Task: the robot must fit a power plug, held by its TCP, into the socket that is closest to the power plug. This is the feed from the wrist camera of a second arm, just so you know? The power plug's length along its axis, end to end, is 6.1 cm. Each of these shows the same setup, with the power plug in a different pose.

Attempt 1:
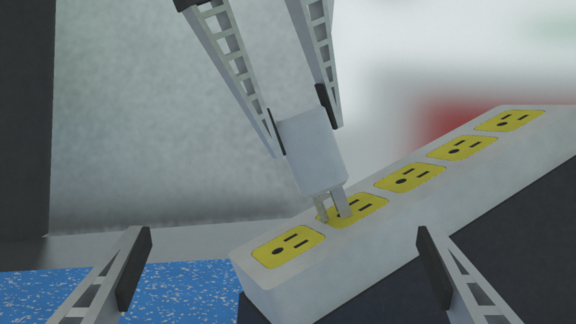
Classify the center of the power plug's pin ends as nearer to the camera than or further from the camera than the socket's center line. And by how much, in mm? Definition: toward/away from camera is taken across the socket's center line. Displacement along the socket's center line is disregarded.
nearer, 4 mm
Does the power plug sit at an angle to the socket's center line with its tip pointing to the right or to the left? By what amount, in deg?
0°
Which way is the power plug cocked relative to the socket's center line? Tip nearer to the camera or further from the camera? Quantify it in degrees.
nearer, 2°
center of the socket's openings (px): [351, 209]
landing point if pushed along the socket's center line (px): [336, 217]

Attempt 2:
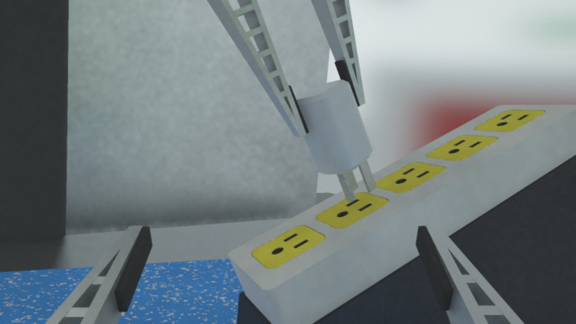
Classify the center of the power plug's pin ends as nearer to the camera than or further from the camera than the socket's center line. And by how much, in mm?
nearer, 1 mm
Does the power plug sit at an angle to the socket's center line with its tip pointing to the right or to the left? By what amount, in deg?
right, 2°
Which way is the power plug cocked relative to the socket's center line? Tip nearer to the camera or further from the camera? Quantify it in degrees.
further, 1°
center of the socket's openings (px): [351, 209]
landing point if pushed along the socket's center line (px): [362, 206]

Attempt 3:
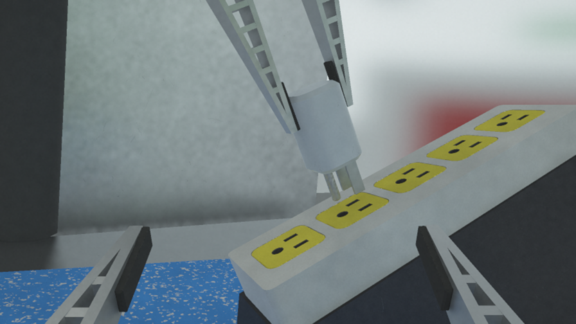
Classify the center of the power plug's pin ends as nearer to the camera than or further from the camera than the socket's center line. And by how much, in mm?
0 mm
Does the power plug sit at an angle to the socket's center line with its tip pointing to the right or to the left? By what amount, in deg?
0°
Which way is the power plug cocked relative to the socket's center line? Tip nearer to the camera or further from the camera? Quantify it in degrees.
0°
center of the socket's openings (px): [351, 209]
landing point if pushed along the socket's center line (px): [351, 209]

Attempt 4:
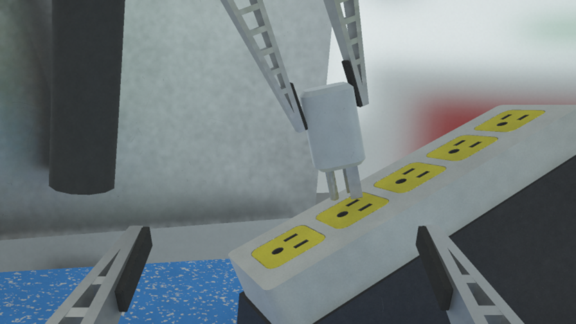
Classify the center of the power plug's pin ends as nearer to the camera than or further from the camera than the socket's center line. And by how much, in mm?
further, 2 mm
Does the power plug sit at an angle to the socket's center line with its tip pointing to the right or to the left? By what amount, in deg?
left, 8°
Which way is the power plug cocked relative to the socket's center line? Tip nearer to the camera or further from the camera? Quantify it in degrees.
nearer, 4°
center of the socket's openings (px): [351, 209]
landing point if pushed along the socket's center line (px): [349, 208]

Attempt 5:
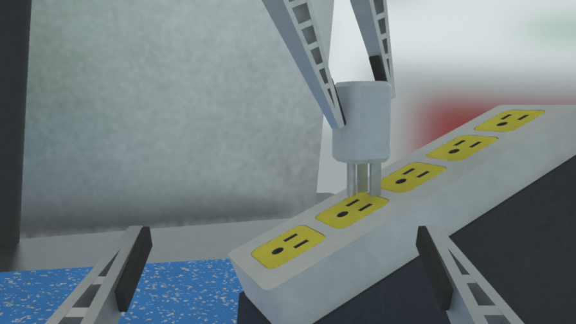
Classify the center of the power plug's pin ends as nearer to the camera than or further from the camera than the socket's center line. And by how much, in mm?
further, 3 mm
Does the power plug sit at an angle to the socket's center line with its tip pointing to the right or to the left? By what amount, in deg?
left, 19°
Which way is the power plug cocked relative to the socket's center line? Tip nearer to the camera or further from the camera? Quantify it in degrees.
nearer, 10°
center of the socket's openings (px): [351, 209]
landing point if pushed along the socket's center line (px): [363, 203]

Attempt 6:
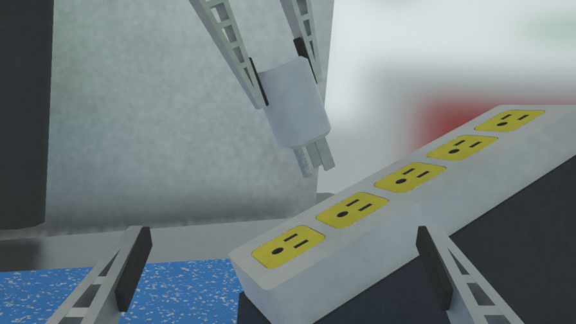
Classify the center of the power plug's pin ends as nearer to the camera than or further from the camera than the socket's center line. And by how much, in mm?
further, 6 mm
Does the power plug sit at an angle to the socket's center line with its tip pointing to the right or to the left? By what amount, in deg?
0°
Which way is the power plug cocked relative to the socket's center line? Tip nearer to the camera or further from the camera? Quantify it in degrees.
0°
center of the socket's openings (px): [351, 209]
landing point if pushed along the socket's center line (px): [331, 211]

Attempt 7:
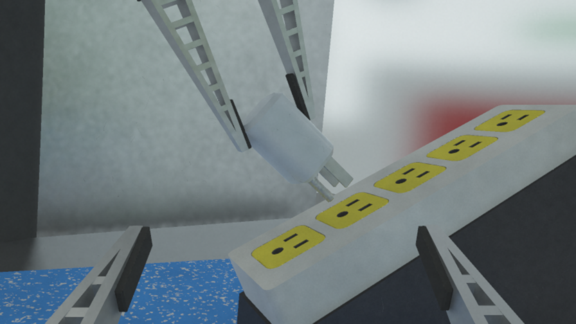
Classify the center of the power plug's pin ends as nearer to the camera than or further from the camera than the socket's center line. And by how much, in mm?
nearer, 5 mm
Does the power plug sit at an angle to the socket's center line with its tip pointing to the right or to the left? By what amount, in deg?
right, 24°
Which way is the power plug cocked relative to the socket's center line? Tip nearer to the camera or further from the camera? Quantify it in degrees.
further, 3°
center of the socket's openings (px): [351, 209]
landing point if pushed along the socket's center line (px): [346, 214]

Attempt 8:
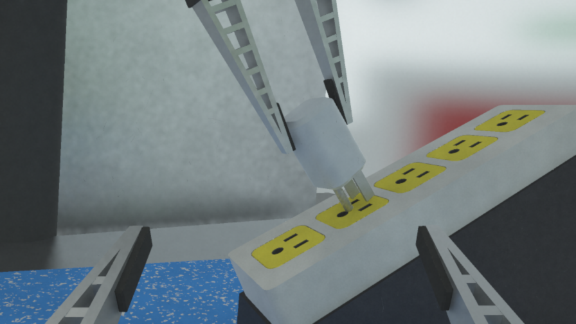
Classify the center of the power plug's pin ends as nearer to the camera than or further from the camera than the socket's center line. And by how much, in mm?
further, 2 mm
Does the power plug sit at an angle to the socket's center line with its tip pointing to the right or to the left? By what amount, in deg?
right, 10°
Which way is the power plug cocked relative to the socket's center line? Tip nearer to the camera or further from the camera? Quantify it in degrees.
further, 5°
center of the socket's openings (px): [351, 209]
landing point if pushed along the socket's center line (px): [357, 205]
